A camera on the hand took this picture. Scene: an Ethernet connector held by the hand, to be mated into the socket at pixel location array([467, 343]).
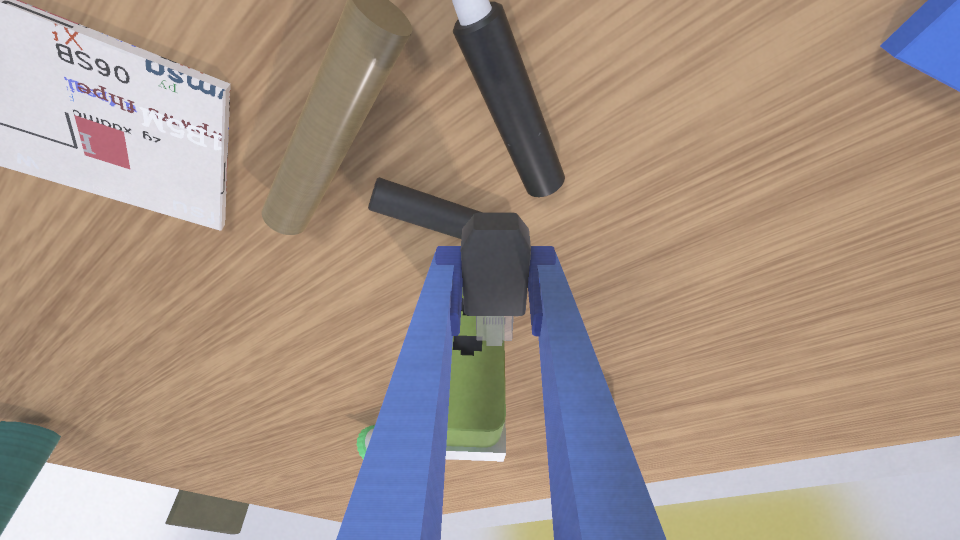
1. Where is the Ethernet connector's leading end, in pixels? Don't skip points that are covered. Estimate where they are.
[494, 333]
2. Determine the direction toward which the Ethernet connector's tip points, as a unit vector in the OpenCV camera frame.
[0.01, 0.73, 0.68]
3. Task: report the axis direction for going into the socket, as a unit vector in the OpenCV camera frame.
[-0.06, 0.64, 0.77]
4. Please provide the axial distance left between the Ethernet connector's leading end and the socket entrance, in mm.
33.1 mm
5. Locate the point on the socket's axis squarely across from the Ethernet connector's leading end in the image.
[471, 295]
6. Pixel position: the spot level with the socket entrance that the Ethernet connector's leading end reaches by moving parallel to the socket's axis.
[486, 377]
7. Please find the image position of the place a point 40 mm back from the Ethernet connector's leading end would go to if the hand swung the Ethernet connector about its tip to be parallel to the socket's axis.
[507, 252]
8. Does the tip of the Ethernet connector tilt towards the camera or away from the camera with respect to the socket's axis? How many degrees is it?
Towards, 7 degrees
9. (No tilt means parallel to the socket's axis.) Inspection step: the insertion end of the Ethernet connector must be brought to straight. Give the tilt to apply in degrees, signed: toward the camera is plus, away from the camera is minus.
-7°
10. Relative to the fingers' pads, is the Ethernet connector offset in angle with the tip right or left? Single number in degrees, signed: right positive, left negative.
0
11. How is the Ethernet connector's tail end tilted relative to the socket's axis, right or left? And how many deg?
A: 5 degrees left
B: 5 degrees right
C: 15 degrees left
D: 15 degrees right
A
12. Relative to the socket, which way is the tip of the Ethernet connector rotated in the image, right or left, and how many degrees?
Right, 5 degrees
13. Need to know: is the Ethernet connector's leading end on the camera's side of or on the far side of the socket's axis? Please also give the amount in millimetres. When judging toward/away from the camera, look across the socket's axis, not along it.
Camera's side, 14.3 mm
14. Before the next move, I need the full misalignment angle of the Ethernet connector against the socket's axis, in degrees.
8 degrees
